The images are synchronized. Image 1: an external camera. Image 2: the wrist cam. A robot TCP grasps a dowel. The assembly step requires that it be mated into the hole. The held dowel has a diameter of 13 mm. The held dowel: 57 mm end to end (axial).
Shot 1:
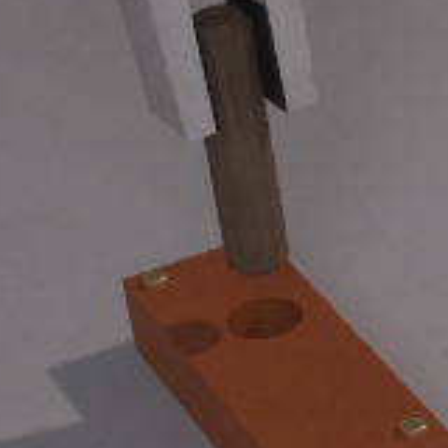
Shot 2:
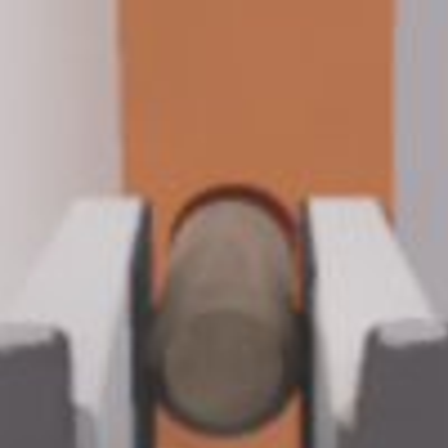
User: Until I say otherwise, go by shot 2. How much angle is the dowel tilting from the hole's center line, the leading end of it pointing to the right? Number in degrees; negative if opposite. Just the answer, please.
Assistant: 0

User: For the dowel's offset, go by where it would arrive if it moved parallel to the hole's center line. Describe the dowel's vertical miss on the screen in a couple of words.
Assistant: Too far up

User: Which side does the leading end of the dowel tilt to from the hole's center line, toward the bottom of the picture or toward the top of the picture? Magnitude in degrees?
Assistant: 0°
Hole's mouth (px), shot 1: (264, 318)
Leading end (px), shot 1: (259, 263)
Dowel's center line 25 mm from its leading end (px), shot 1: (240, 157)
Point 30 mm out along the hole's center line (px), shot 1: (242, 192)
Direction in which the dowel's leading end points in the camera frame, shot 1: [0.05, 0.84, 0.55]
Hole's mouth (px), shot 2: (234, 249)
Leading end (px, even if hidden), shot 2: (230, 257)
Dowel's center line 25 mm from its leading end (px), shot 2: (227, 297)
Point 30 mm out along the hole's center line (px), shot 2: (233, 293)
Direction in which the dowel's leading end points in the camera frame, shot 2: [-0.04, -0.18, 0.98]
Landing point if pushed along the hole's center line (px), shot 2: (231, 239)
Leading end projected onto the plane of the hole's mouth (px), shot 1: (268, 319)
